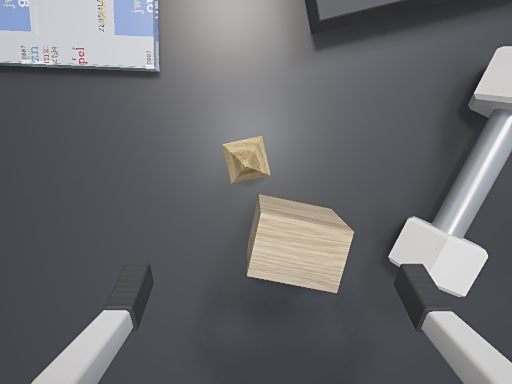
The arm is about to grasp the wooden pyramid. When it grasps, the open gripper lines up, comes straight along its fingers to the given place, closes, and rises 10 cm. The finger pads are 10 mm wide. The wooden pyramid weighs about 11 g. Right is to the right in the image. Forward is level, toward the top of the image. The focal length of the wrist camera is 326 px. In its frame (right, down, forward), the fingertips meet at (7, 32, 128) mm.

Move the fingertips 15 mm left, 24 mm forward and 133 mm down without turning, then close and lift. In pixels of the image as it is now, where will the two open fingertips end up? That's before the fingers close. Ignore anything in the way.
(182, 169) and (305, 171)

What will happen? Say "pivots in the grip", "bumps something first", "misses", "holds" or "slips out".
holds
